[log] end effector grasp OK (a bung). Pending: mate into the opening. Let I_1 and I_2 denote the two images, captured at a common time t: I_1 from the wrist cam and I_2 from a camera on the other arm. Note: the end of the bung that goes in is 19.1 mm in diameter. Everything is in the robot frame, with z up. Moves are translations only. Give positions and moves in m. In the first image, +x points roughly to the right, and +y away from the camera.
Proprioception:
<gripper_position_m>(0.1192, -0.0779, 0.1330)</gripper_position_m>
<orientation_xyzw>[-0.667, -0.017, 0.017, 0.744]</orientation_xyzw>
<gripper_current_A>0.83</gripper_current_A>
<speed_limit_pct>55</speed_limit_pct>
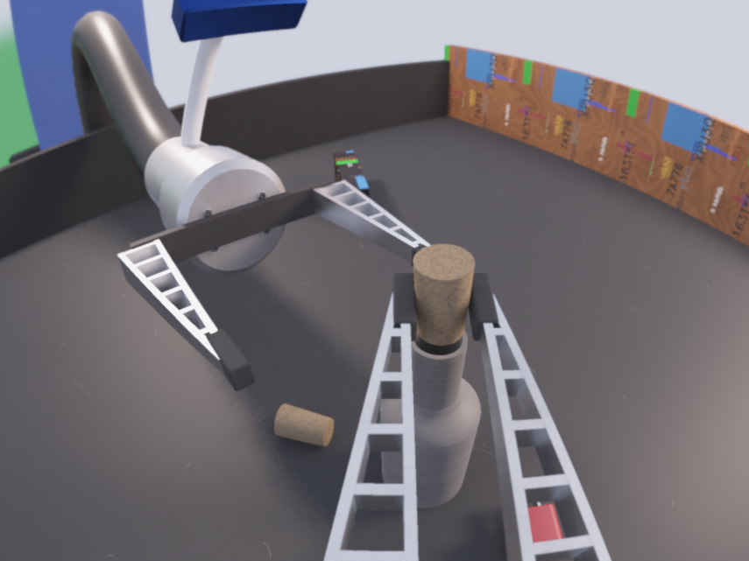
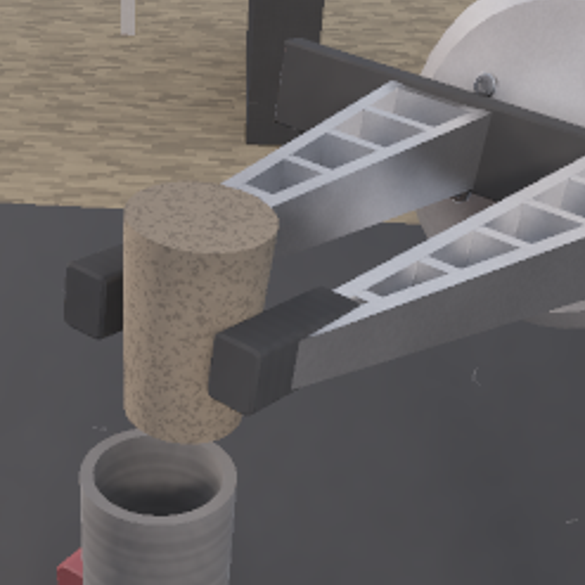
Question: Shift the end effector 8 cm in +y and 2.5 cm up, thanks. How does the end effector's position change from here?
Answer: (0.0000, 0.0800, 0.0250)
